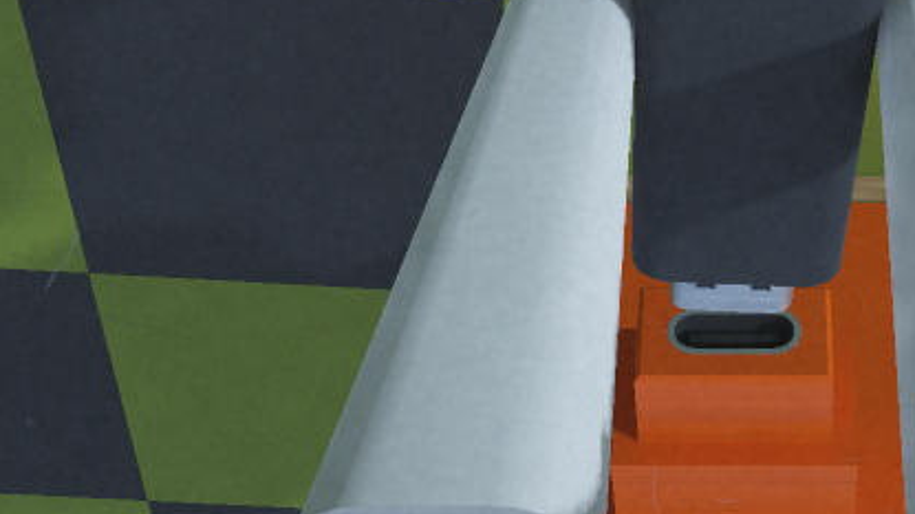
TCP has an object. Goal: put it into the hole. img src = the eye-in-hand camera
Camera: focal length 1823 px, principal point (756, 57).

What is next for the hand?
Tilt the object's tail end 4 degrees to the left and 3 degrees further from the camera, pivoting on its tip. Shift the object 5.7 mm further from the camera. Then guide it straight in.
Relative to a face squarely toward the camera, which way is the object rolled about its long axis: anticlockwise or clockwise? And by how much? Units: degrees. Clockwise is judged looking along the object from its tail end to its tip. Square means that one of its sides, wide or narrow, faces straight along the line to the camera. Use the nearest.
Anticlockwise, 4 degrees
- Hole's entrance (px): (734, 331)
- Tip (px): (730, 298)
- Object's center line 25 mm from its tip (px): (753, 45)
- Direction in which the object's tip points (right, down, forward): [-0.06, 0.68, 0.73]
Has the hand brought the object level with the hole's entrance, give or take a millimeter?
No
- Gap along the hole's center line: 11.1 mm
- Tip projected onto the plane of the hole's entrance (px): (732, 395)
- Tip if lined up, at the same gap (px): (733, 233)
